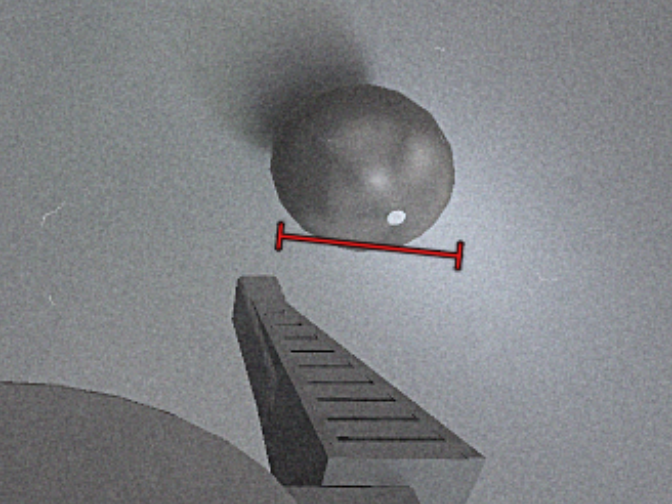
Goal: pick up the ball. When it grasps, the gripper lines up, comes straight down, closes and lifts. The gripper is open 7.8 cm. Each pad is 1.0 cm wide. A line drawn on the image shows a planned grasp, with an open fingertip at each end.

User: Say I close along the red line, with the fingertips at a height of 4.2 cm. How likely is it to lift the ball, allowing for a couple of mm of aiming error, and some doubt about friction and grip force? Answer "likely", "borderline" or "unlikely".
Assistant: unlikely
